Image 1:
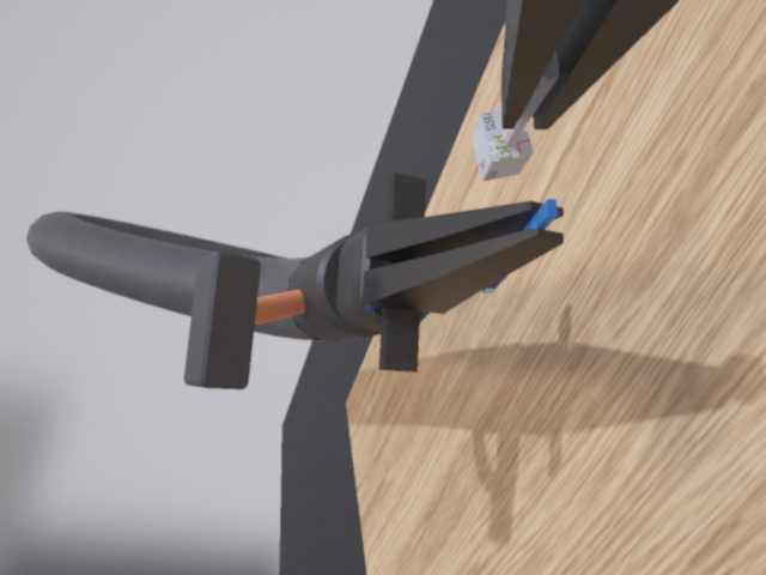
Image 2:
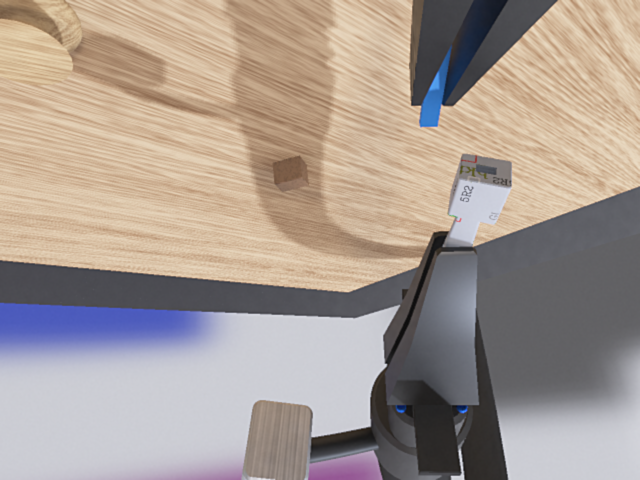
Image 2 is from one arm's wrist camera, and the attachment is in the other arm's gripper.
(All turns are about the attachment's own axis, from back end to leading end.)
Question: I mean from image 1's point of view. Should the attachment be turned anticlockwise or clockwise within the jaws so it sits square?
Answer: Clockwise
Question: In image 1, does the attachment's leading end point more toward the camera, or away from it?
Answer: Away
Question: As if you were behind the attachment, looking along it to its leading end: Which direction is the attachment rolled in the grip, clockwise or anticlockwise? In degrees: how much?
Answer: 14 degrees anticlockwise
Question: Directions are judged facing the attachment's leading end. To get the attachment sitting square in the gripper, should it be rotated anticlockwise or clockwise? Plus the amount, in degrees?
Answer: 14 degrees anticlockwise
